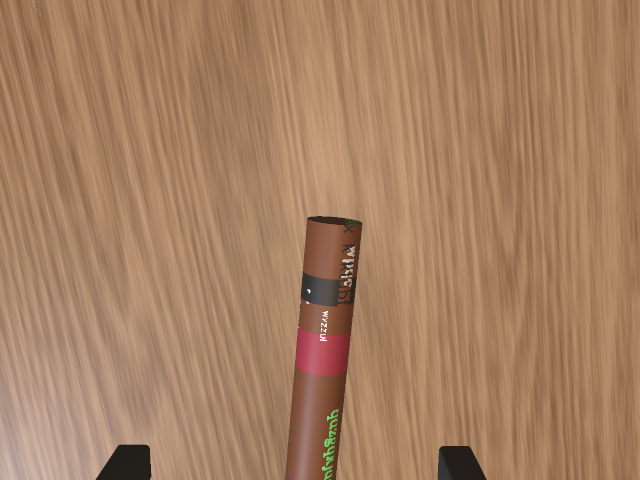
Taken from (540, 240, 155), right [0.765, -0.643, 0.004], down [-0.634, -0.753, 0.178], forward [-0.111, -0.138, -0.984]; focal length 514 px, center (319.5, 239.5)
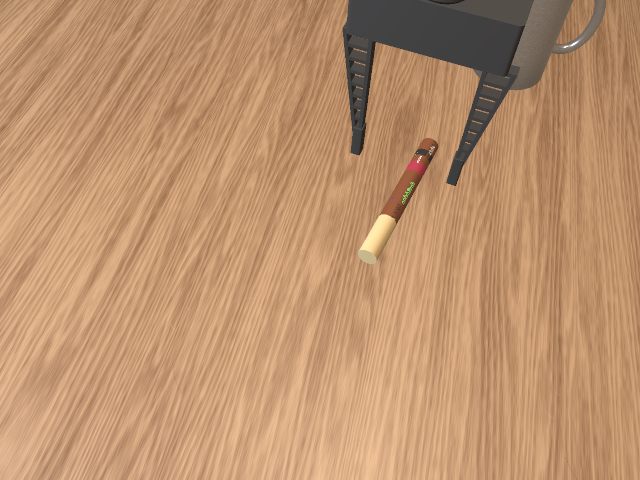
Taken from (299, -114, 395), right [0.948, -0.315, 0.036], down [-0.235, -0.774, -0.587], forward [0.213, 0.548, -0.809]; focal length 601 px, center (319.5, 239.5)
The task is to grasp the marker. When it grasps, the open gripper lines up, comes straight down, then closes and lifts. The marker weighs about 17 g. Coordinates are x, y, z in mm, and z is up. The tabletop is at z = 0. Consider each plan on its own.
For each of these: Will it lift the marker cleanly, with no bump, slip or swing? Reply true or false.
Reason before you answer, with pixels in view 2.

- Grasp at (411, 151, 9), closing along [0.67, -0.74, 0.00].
Open fingertips: (292, 216) and (373, 254)
Their height above the table: 9 mm
Way in: a finger hits the marker at (372, 253).
Answer: false

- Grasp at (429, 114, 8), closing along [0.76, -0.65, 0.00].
Open fingertips: (324, 251) and (414, 282)
Their height above the table: 8 mm
Way in: clear.
Between the pads: nothing. They close 4 mm to the side of it.
Answer: false

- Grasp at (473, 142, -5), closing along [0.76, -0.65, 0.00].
Open fingertips: (362, 220) and (447, 249)
Their height above the table: -5 mm
Way in: a finger hits the table at (450, 243).
Answer: false
